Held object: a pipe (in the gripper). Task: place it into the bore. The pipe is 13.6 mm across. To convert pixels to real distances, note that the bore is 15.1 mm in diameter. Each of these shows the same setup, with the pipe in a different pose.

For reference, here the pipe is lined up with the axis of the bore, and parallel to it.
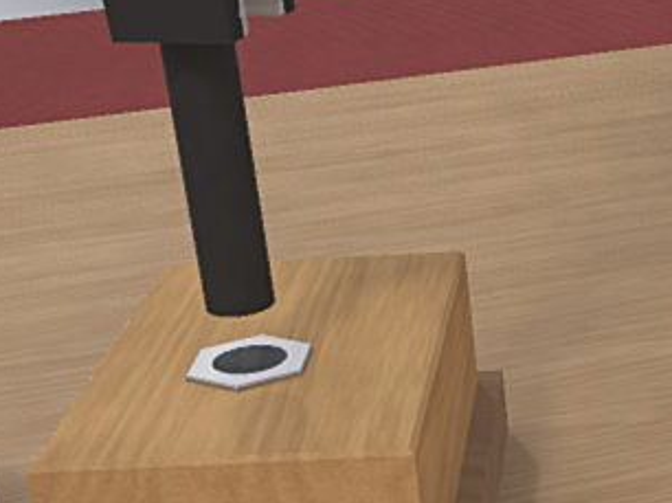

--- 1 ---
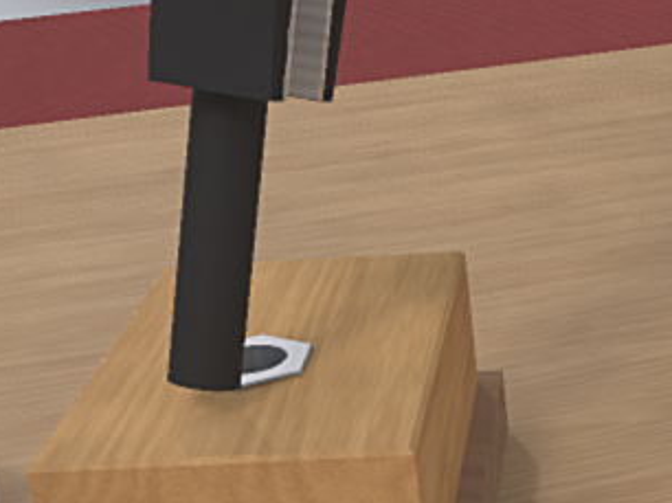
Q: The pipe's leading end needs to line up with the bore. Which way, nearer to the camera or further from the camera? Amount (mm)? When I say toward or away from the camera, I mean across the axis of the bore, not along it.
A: 19.1 mm further
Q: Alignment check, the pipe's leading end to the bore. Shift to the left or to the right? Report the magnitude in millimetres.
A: 9.3 mm right
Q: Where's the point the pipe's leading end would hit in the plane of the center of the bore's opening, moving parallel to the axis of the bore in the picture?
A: x=207, y=403

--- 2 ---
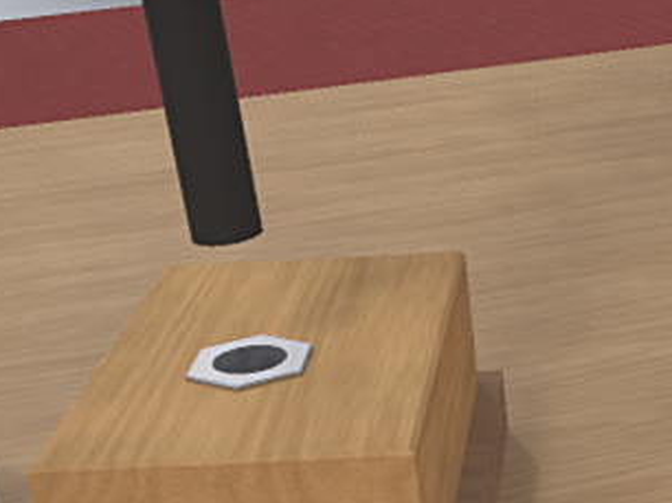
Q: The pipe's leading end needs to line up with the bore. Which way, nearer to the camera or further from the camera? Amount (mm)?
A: 3.9 mm further
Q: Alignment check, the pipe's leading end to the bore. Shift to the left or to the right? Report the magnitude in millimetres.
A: 0.3 mm right
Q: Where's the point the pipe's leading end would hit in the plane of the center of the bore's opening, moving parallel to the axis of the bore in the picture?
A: x=249, y=366

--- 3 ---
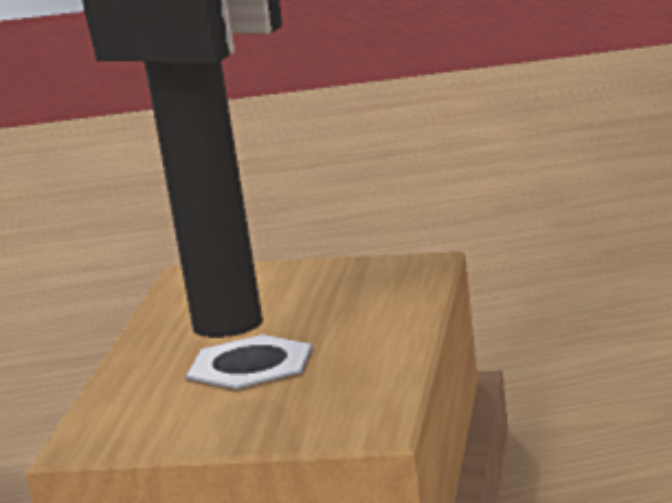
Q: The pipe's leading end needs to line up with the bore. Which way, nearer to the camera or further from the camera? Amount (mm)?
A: 5.2 mm further
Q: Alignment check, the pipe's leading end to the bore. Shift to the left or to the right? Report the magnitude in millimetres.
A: 3.0 mm right
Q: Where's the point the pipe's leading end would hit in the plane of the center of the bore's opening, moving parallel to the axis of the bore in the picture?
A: x=235, y=371

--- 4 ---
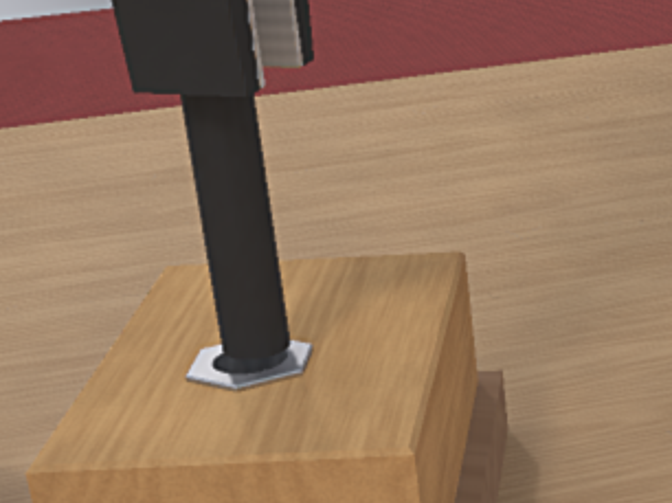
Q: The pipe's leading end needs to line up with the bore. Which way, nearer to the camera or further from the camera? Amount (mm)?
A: 2.3 mm nearer
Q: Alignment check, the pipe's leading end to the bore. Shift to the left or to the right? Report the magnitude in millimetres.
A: 1.8 mm left
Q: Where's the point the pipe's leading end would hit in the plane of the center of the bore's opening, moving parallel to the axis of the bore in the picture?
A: x=257, y=353

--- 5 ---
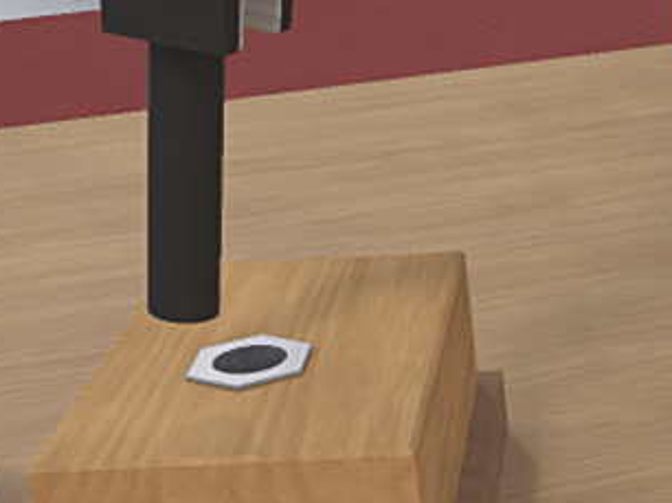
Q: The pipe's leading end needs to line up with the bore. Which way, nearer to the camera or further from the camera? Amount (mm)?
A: 3.7 mm further
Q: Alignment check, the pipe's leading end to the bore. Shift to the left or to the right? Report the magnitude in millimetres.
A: 10.9 mm right
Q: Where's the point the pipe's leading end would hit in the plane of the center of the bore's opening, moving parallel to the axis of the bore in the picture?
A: x=195, y=374

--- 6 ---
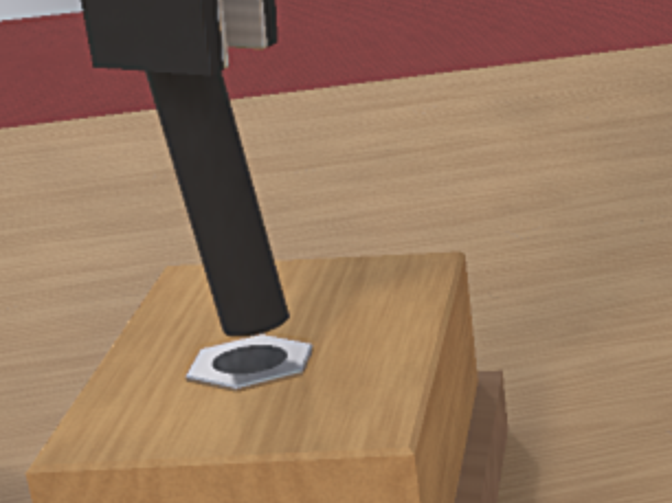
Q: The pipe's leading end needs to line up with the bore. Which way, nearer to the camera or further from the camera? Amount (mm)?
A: 2.8 mm nearer
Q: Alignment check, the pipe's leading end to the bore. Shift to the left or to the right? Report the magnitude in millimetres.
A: 2.4 mm left
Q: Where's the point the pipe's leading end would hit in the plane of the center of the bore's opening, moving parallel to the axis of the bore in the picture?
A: x=261, y=352

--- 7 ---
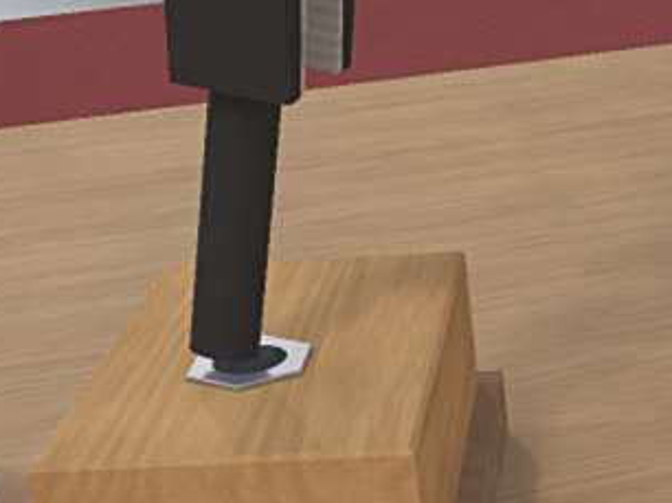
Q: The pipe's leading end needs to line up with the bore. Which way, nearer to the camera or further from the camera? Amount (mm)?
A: 1.9 mm further
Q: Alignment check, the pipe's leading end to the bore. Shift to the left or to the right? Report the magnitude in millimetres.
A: 4.6 mm right
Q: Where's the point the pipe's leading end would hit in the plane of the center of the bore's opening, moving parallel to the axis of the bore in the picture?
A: x=227, y=366
